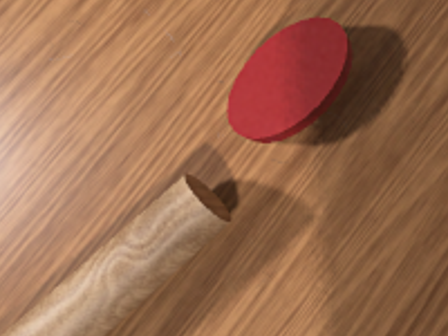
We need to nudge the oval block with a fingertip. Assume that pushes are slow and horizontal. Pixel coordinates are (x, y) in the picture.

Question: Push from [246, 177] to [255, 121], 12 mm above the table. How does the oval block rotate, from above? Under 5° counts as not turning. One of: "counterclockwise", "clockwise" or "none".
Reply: clockwise

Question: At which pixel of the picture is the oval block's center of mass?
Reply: [292, 80]

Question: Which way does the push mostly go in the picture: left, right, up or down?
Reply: up
